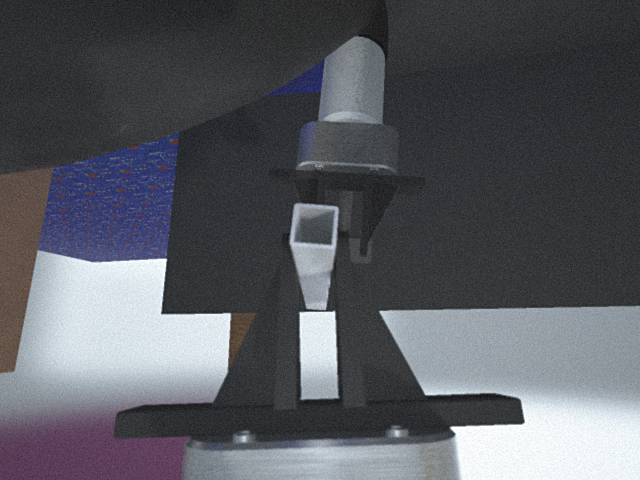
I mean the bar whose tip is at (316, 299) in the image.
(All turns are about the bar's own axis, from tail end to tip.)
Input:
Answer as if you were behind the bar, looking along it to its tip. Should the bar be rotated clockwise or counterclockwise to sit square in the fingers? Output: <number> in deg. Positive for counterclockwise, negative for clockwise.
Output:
7
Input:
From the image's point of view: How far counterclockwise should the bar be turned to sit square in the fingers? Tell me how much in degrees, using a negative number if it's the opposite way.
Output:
7
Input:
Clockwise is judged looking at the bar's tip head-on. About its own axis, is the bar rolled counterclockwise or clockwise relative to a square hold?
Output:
counterclockwise
